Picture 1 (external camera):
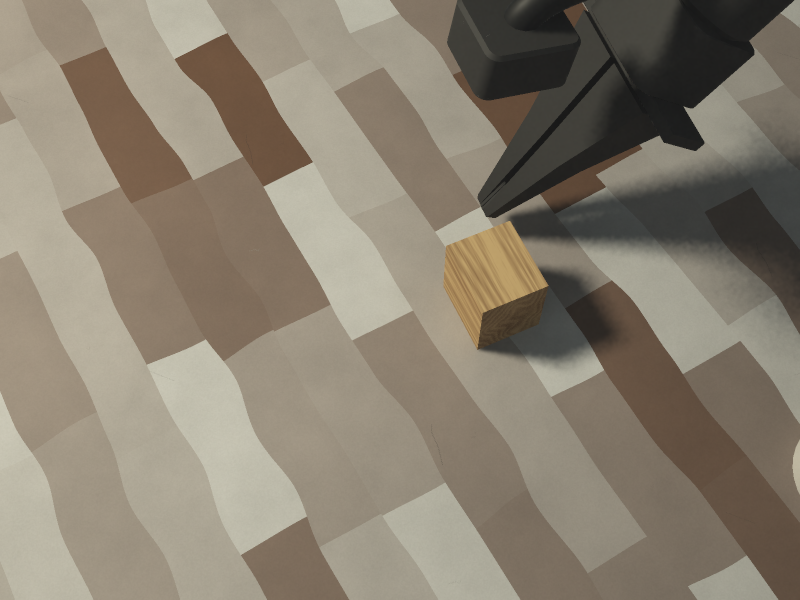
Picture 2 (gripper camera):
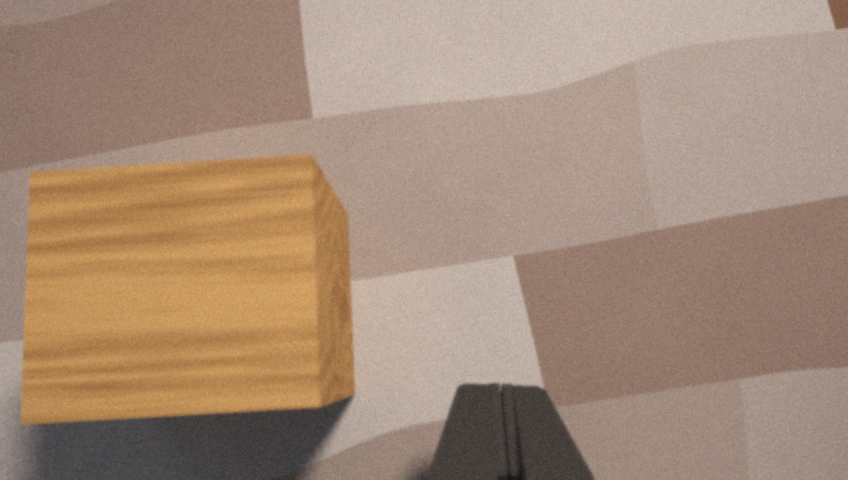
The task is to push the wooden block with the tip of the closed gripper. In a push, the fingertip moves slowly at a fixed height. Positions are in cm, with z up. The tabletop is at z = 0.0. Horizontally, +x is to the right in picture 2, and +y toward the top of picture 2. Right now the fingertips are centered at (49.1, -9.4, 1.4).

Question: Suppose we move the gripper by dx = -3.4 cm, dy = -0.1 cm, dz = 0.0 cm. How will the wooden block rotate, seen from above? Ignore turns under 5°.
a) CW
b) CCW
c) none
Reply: a
